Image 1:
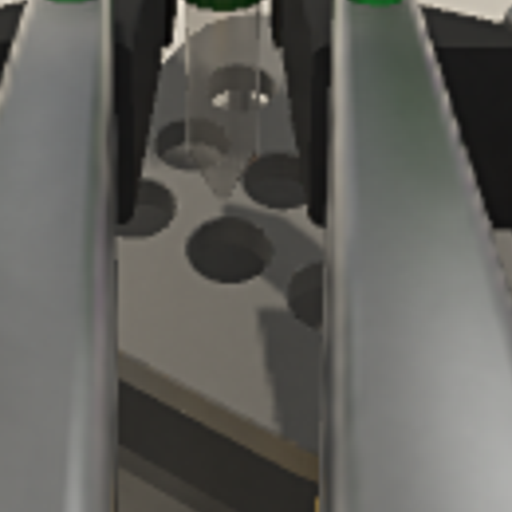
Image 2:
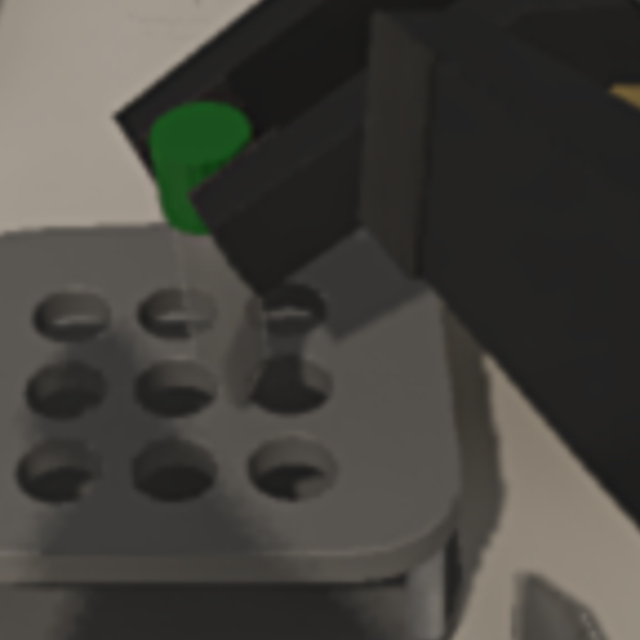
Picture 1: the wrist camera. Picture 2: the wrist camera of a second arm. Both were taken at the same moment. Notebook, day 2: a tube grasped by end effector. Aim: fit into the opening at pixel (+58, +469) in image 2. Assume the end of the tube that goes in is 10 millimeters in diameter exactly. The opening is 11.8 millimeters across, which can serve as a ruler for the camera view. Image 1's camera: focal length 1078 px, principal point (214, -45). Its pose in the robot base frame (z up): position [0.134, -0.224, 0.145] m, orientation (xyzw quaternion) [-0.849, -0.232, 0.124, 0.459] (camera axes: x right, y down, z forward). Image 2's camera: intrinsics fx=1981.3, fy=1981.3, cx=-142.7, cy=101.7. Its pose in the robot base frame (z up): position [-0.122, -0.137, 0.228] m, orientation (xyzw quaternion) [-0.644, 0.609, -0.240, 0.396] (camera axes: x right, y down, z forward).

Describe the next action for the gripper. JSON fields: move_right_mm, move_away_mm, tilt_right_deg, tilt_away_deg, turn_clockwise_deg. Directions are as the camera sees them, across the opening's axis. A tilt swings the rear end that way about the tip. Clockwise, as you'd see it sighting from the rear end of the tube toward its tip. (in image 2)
{"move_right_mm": -25.5, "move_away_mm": -7.5, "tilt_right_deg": 2, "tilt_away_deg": 1, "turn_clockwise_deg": 0}
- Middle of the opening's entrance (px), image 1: (241, 86)
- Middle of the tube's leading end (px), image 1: (222, 192)
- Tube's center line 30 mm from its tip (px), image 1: (223, 23)
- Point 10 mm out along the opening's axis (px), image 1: (241, 39)
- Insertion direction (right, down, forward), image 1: [0.00, 0.84, 0.55]
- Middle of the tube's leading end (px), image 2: (237, 400)
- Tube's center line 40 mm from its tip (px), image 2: (205, 180)
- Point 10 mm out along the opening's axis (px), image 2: (50, 418)
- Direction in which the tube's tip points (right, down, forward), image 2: [0.21, 0.79, 0.58]
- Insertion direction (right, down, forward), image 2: [0.17, 0.80, 0.57]
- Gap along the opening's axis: 2 mm
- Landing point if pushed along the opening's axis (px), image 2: (238, 411)
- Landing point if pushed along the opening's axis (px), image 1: (222, 203)
